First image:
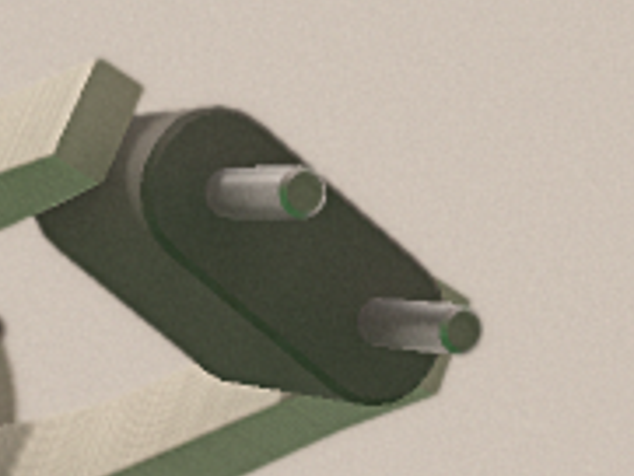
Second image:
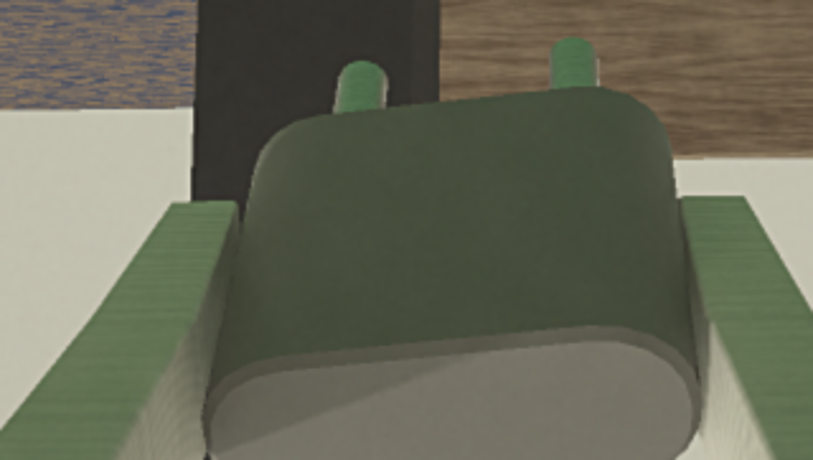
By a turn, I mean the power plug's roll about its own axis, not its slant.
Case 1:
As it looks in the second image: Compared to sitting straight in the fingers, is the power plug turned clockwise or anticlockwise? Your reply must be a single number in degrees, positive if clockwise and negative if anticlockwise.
-7
